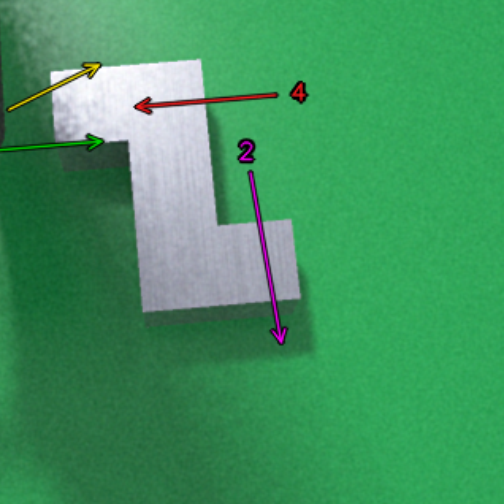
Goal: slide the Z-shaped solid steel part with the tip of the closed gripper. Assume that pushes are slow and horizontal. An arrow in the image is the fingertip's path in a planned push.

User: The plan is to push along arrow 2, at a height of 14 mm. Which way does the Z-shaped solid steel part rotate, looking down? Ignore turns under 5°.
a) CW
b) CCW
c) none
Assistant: a
